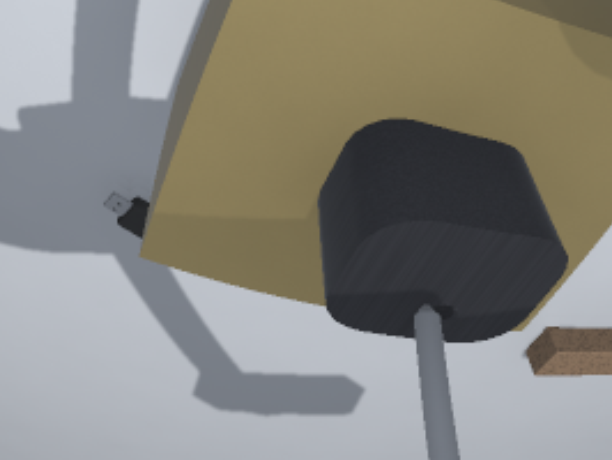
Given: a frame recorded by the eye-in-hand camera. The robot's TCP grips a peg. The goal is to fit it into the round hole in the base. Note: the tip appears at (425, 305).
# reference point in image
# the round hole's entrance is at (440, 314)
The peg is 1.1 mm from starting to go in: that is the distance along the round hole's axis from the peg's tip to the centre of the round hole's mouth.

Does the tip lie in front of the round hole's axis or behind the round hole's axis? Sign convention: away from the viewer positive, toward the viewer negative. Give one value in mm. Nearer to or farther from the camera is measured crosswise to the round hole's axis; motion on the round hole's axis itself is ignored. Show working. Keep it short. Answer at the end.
Tip at (425, 305), round hole at (440, 314)
Gap along the axis ≈ 1.1 mm
Pushed straight in, it lands at (424, 301)
Its miss has a component of 16.1 px toward the viewer
Scale that way ≈ 3.0 px/mm
Offset = 16.1 / 3.0 = 5.4 mm
So: -5.4
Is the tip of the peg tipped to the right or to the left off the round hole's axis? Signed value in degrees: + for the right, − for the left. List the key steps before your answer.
Tip at (425, 305)
20 mm back along its center line: (436, 403)
If it were straight, that would be at (450, 401)
The difference has a component of 13.4 px to the left
At about 6.68 px/mm, that's 13.4 / 6.68 = 2.0 mm
Its tail end leans asin(2.0 / 20) = 6° that way, so its tip points to the right
So: +6
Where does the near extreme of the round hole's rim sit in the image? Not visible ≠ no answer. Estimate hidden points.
(438, 307)
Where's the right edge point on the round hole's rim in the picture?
(455, 312)
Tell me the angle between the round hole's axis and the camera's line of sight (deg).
57°
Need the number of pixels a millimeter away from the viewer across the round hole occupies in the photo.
2.9
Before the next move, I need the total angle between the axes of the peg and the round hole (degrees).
6°
